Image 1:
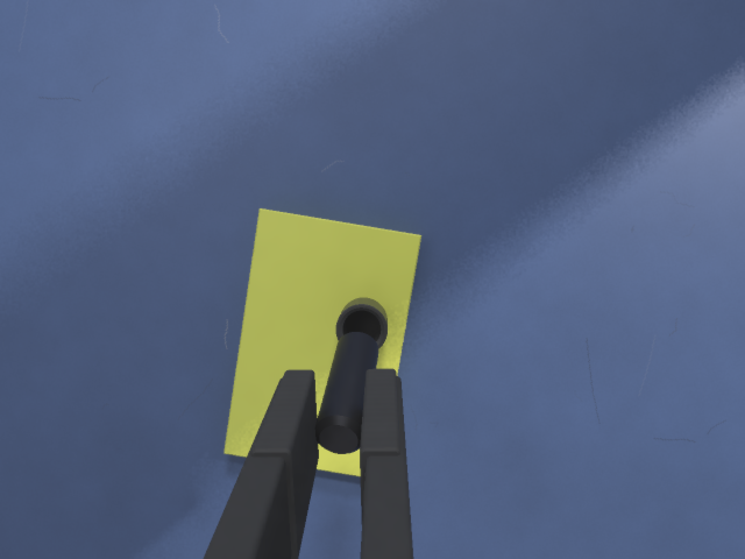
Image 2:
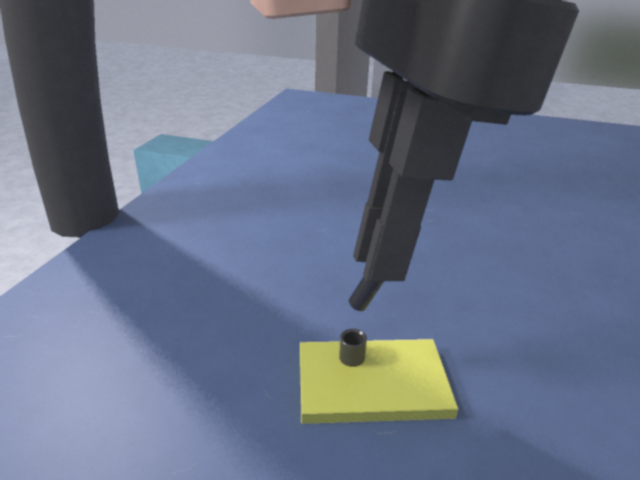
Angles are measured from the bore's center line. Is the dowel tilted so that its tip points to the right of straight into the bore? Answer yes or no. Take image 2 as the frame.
no
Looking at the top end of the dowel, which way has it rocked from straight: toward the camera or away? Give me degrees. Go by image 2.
Away from the camera, 3°
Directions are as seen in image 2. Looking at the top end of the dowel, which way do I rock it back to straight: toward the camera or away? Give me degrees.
Toward the camera, 3°
